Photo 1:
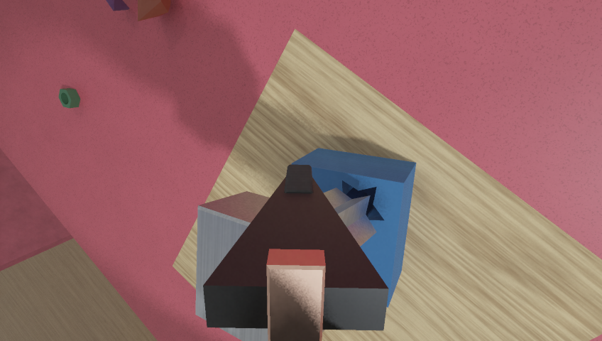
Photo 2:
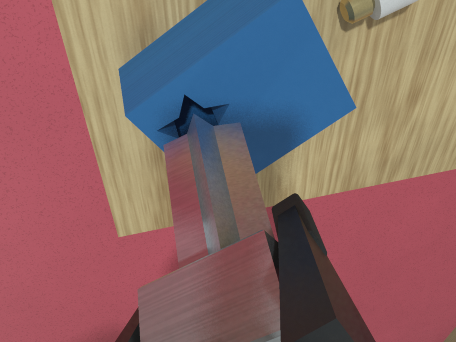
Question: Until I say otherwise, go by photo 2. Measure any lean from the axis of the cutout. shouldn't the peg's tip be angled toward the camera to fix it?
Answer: no
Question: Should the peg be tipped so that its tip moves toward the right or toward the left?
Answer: Its tip should move toward the left.
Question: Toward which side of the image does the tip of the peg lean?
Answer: Right
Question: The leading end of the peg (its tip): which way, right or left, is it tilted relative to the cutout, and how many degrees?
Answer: Right, 6°
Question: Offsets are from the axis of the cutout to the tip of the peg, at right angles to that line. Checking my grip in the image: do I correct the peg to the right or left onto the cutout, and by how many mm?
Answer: Left, 1.1 mm
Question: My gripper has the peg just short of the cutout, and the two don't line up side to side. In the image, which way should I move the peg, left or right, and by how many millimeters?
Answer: Left, 1.1 mm
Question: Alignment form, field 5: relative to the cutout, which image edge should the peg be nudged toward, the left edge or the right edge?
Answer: Left edge
